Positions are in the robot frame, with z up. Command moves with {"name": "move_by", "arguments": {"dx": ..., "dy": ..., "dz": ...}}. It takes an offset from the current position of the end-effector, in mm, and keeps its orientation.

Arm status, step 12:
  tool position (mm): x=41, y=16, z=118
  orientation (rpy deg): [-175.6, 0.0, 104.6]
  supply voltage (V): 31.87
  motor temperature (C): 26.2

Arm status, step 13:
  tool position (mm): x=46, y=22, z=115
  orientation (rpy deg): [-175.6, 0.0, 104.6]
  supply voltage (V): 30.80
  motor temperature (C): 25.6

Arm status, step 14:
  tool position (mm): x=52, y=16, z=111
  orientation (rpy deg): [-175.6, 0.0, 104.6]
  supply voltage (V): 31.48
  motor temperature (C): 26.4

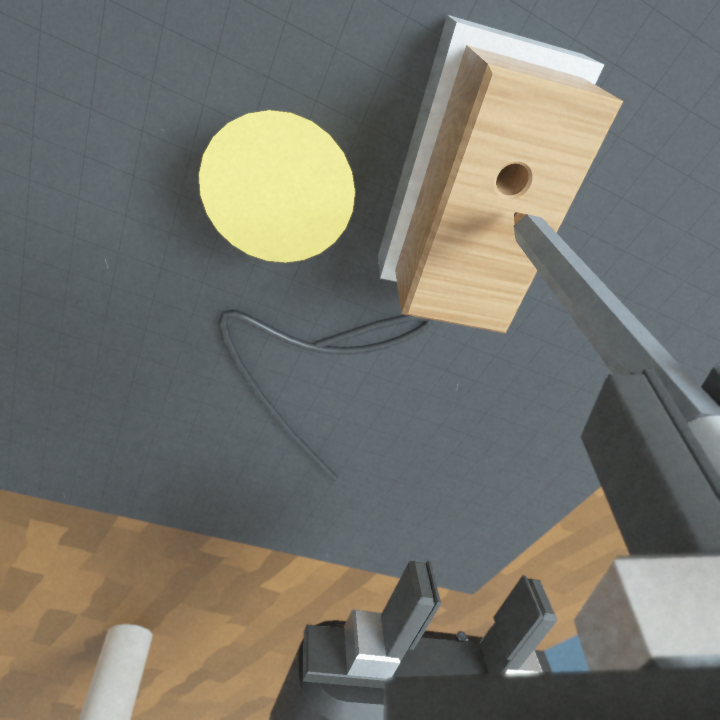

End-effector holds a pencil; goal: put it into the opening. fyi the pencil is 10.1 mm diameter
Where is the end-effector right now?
x=52, y=16, z=111
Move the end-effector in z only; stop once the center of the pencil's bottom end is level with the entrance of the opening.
{"name": "move_by", "arguments": {"dx": 0, "dy": 0, "dz": -4}}
